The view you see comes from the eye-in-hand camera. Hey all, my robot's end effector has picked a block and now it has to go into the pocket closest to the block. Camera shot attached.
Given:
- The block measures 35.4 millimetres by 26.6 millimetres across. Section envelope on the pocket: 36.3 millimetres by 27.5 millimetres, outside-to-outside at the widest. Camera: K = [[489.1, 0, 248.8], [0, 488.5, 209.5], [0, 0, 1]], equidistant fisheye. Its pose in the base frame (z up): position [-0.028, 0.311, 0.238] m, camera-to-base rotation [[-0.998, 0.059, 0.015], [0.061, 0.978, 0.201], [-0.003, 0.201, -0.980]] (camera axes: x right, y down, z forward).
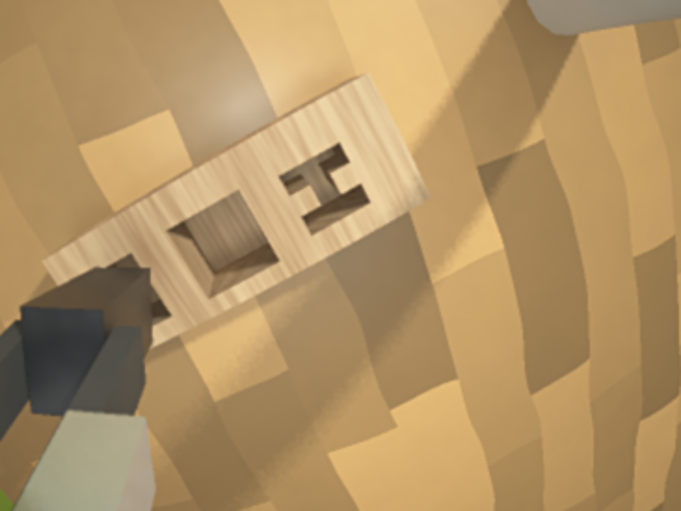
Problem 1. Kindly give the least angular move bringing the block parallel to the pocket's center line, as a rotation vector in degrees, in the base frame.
[-10, 3, 0]

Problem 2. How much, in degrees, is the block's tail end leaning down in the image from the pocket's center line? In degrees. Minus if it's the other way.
-10

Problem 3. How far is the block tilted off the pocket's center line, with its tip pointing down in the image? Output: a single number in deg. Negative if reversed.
10

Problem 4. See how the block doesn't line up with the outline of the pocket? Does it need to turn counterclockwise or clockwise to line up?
counterclockwise

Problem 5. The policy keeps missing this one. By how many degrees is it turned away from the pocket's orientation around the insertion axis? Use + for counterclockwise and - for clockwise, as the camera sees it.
-30°

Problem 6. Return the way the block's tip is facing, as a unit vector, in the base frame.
[0.05, 0.17, -0.98]
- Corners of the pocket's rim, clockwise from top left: (85, 278), (131, 252), (172, 316), (126, 339)
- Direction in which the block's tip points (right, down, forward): [-0.03, -0.03, 1.00]

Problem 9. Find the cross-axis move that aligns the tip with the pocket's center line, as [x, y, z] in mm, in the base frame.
[-0.8, -1.0, 0.0]
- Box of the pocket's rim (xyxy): [85, 252, 172, 339]
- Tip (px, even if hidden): (123, 304)
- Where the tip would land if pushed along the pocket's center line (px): (127, 299)
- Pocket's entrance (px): (128, 297)
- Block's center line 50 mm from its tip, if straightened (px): (92, 355)

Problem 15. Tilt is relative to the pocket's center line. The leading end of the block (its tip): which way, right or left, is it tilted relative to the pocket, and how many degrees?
Left, 2°

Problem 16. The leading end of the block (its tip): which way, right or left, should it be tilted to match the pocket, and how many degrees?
Right, 2°
